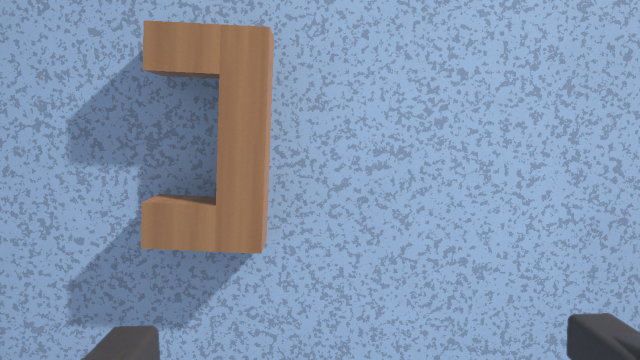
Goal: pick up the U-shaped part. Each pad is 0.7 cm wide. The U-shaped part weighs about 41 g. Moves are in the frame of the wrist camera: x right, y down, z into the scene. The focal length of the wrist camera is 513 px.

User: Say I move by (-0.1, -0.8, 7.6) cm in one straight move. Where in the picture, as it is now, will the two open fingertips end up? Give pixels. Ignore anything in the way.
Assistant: (222, 255) and (462, 249)

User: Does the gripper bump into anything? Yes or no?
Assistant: No
